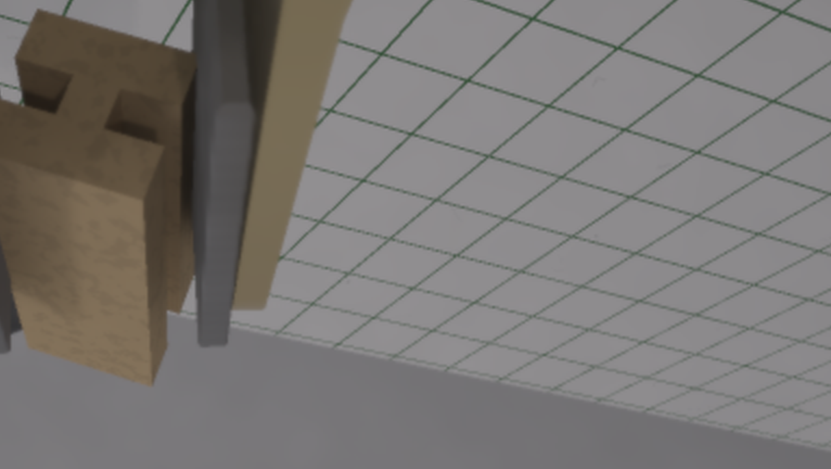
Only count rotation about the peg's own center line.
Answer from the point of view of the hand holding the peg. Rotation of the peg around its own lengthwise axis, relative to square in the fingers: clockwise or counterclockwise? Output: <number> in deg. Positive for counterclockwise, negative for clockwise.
-21

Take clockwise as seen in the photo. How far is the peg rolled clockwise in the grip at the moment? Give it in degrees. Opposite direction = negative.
21

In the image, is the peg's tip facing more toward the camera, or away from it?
away

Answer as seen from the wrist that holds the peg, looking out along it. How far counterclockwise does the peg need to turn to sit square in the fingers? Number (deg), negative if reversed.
21

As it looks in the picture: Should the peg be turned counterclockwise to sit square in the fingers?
yes
